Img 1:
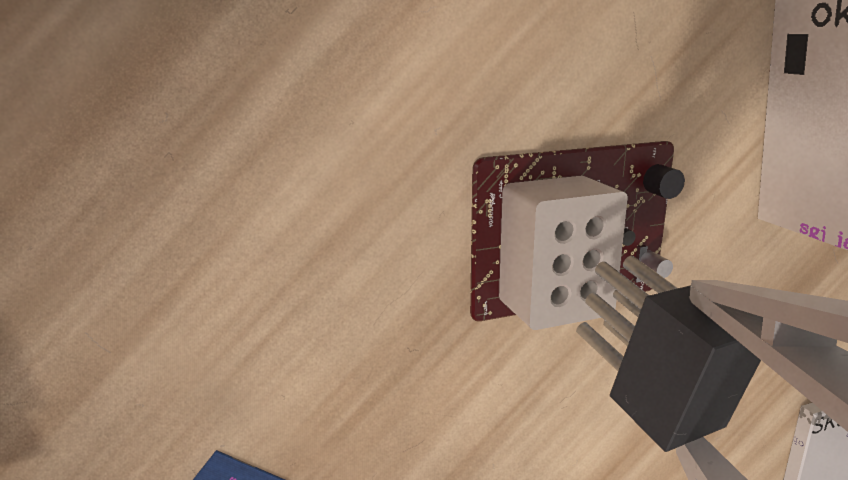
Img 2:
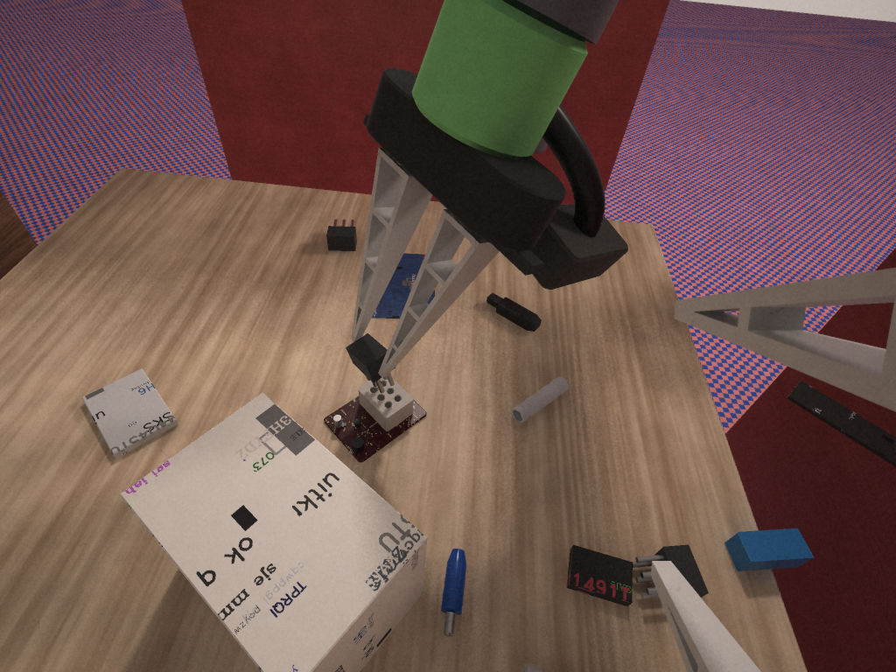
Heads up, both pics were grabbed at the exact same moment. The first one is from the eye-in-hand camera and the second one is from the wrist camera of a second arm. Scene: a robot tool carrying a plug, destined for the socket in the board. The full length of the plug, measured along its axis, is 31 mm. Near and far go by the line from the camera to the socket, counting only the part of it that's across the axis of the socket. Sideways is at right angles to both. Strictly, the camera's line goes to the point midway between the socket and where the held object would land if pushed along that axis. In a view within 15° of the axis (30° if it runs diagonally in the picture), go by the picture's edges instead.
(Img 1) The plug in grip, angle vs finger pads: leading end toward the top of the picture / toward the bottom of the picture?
Up

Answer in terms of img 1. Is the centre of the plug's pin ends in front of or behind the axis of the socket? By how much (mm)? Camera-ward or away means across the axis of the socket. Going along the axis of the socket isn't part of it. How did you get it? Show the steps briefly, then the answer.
Img 1: leading end at [604, 295], socket at [578, 262]
Img 2: leading end at [380, 381], socket at [385, 393]
Let g be the gap along the axis, d the offset away from img 1's camera, and s the offset downward in img 1
s ≈ 2.9 mm
In img 1 it looks 8.7 mm out along the axis: 0.64 g + 0.77 d - 0.01 s = 8.7
In img 2 it looks -2.8 mm across the axis (right is positive): -1.0 d + 0.01 s = -2.8
Solving: g = 10.2 mm, d = 2.8 mm
Answer: Behind, 2.8 mm

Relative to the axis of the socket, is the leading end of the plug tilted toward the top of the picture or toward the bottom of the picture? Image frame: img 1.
Up

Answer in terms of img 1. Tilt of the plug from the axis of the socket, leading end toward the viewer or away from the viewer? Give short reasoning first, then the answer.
If it were straight, the plug would be seen about 44° from end-on
It's seen about 58° from end-on
Its rear end leans 58 - 44 = 14° away from the viewer, so its leading end points toward the viewer
Answer: Toward

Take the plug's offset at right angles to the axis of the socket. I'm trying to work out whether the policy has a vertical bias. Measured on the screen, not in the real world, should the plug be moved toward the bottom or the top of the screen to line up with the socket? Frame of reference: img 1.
Top

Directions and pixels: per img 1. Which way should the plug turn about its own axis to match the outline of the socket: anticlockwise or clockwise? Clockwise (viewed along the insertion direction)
Anticlockwise

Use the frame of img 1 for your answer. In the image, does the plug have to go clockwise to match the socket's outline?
No.

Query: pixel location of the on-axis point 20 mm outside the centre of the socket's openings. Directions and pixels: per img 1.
[633, 297]

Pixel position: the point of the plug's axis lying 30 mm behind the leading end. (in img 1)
[717, 388]

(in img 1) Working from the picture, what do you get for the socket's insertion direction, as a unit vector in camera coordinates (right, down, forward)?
[-0.32, -0.32, 0.89]

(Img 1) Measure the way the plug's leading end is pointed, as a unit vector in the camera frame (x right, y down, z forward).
[-0.45, -0.49, 0.75]

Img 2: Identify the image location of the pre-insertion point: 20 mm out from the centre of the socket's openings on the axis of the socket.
[384, 375]

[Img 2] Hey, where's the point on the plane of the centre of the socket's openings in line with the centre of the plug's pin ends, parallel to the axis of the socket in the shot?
[381, 390]

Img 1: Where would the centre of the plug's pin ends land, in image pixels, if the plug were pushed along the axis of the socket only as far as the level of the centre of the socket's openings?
[578, 277]

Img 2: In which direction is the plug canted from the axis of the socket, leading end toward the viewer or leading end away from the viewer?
Toward

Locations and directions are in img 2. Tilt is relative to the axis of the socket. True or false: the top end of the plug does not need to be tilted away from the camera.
True
